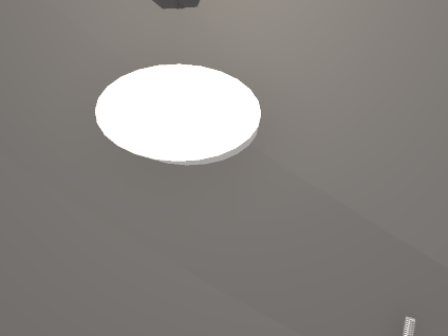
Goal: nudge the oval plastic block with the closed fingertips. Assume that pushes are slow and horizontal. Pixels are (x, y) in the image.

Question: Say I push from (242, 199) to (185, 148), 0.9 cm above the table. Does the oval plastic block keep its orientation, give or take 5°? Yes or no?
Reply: No
